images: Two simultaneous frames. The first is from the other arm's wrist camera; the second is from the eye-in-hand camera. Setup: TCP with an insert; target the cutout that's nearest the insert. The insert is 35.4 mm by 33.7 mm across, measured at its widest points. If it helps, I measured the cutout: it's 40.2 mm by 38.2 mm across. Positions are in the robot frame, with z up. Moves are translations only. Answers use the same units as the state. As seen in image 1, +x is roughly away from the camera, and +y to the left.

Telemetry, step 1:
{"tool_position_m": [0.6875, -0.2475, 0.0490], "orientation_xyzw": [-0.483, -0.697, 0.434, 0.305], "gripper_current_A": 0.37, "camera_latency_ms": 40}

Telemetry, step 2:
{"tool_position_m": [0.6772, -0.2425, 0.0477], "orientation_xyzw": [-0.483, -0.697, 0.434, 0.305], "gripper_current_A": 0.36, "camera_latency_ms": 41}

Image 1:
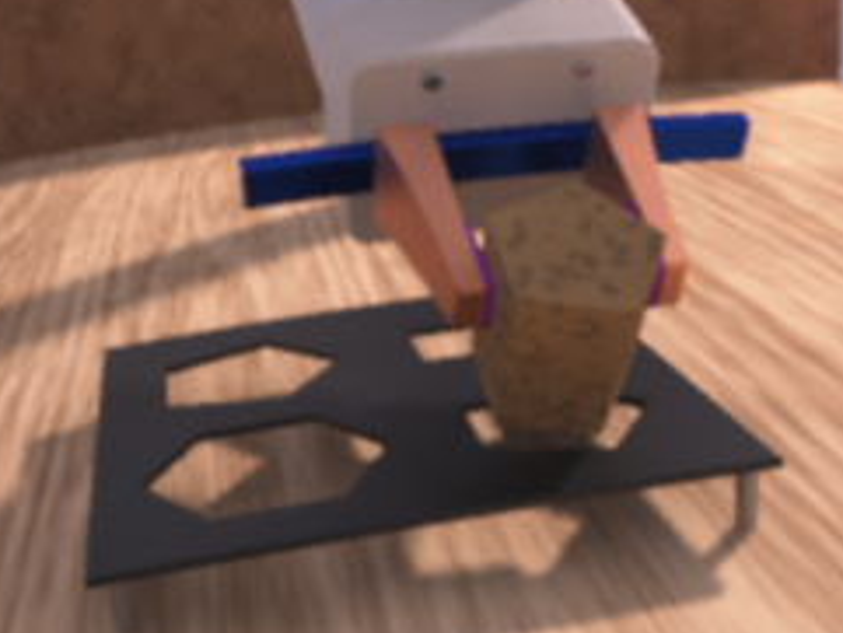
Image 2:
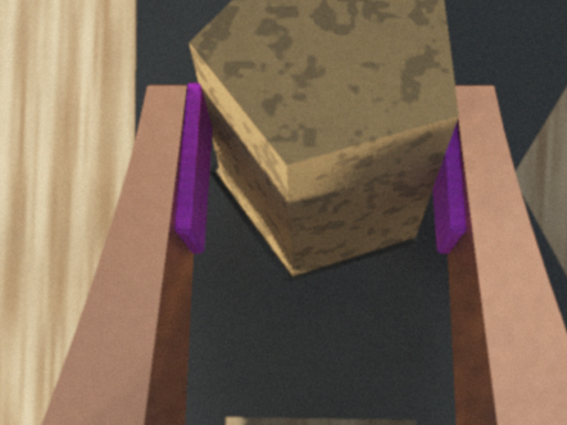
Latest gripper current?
0.36 A
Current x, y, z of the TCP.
[0.6772, -0.2425, 0.0477]
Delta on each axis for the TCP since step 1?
[-0.0103, 0.0050, -0.0013]
